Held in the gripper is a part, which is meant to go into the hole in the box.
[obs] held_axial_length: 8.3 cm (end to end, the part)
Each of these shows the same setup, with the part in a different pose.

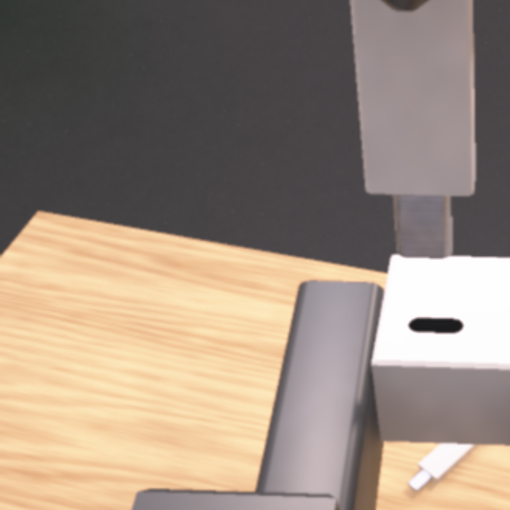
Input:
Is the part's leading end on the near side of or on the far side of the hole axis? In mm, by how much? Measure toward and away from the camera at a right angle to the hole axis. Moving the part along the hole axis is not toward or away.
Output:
Near side, 2 mm
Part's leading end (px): (424, 253)
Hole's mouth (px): (436, 325)
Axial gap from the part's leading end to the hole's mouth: 13 mm

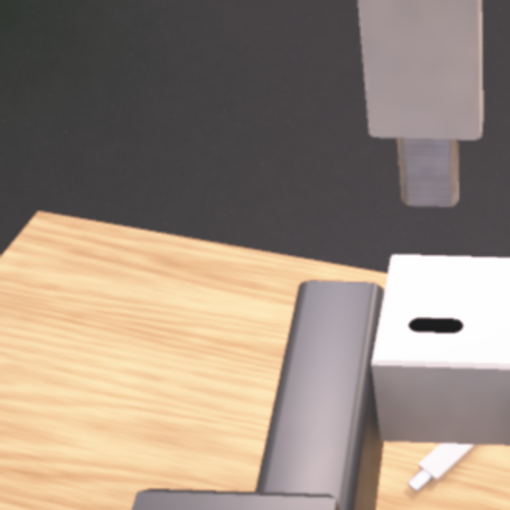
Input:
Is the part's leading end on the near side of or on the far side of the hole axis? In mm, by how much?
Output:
0 mm
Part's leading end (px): (430, 200)
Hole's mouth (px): (436, 325)
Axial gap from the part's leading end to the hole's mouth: 20 mm
